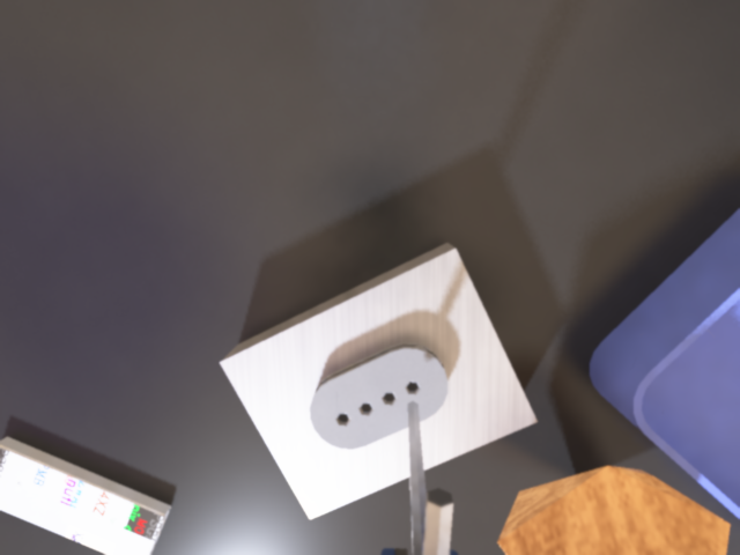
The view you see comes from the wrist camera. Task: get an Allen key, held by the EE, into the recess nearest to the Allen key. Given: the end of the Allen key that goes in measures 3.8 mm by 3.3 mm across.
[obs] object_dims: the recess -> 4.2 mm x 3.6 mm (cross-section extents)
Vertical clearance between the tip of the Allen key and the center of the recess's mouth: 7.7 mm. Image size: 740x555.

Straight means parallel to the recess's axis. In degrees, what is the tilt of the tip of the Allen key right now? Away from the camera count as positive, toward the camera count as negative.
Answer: -2°
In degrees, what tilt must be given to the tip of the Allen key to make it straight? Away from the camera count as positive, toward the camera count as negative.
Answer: +2°
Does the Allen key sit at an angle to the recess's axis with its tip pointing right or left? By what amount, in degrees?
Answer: 2° right
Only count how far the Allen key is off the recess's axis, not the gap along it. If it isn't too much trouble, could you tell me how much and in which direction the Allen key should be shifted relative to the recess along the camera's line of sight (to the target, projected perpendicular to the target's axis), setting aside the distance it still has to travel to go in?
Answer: 2.4 mm toward the camera
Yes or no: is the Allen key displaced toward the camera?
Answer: No
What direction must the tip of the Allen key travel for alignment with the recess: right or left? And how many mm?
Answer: 0.8 mm right
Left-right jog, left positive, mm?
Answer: -0.8 mm
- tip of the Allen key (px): (412, 406)
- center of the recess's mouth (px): (412, 387)
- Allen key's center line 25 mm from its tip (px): (415, 455)
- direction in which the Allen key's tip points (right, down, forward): [0.06, -0.20, 0.98]
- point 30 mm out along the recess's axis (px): (419, 437)
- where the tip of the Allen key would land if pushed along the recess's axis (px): (411, 395)
